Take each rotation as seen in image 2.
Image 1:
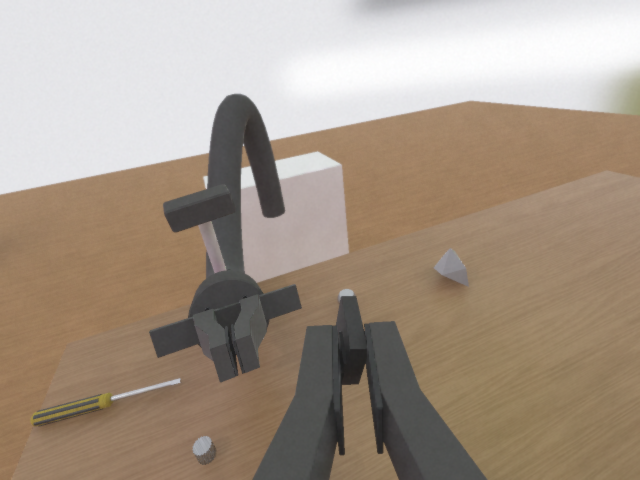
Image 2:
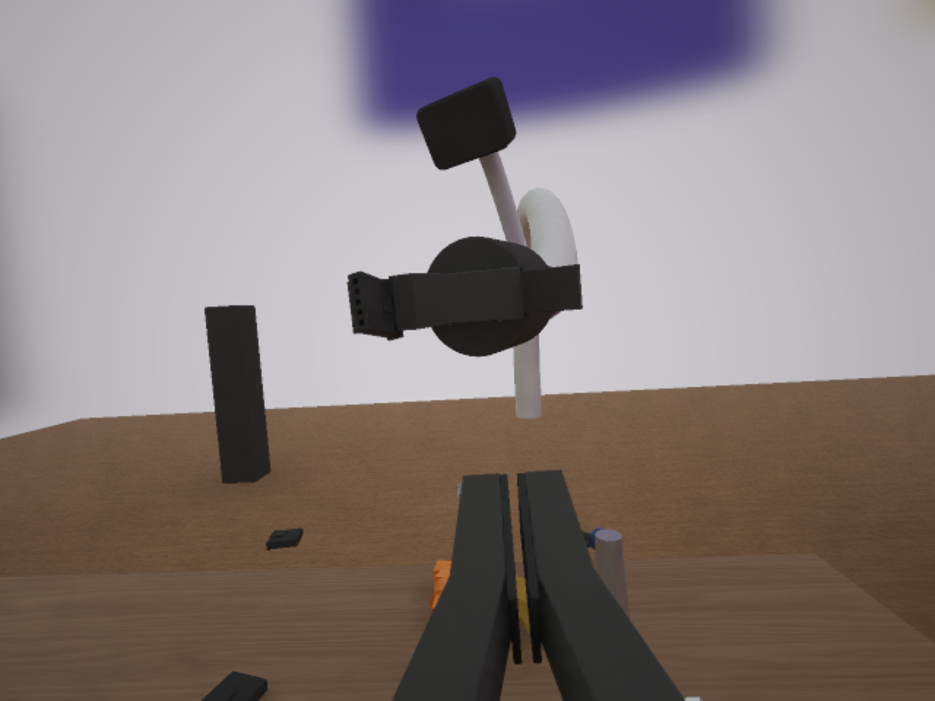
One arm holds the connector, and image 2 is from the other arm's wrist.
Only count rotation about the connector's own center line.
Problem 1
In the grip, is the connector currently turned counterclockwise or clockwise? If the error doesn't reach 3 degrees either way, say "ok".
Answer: Counterclockwise
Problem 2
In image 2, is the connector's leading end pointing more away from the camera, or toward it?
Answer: Toward
